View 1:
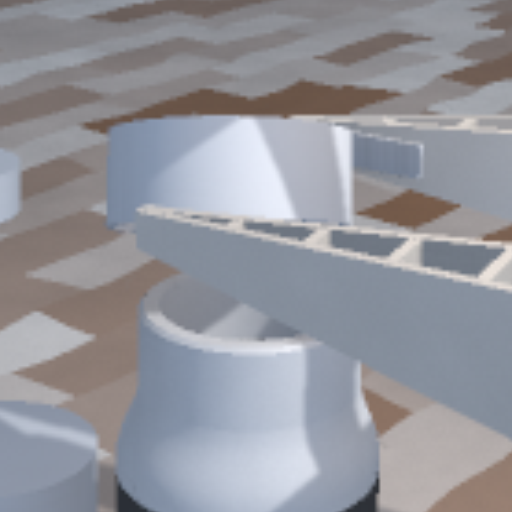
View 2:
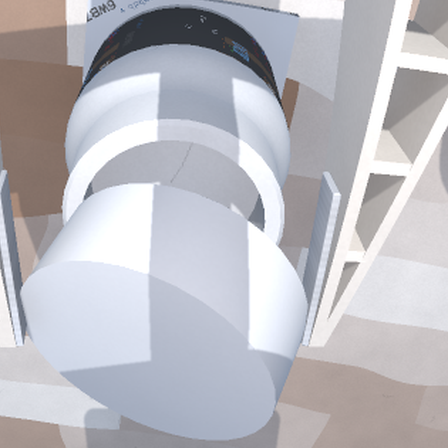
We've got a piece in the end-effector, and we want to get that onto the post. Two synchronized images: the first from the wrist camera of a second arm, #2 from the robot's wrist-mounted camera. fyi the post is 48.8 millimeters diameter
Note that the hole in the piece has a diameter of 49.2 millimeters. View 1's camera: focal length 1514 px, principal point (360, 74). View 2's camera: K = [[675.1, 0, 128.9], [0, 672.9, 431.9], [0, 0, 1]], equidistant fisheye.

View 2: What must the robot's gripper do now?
Tilt the piece's rear end 20° right and 14° towards the camera, pivoting on its leading end. Shift the piece 2.9 mm left and 4.1 mm towards the camera. Then guide it straight on.

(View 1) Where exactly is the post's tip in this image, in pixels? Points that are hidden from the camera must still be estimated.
(251, 302)

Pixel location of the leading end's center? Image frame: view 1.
(230, 228)

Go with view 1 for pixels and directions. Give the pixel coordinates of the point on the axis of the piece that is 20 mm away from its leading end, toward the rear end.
(231, 135)

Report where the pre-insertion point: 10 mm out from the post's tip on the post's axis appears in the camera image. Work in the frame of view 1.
(252, 258)

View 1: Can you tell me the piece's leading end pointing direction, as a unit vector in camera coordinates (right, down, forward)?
[0.00, 0.98, -0.17]

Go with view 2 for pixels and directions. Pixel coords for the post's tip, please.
(172, 222)

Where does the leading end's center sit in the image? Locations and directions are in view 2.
(183, 283)

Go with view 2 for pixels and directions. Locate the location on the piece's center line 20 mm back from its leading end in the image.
(142, 359)

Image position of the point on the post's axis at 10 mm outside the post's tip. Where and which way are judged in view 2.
(170, 247)

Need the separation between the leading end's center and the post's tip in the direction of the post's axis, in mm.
16.8 mm

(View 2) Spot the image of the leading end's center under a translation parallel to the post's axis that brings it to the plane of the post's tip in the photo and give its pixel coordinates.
(185, 238)

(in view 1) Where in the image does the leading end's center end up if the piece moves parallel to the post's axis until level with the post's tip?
(228, 303)
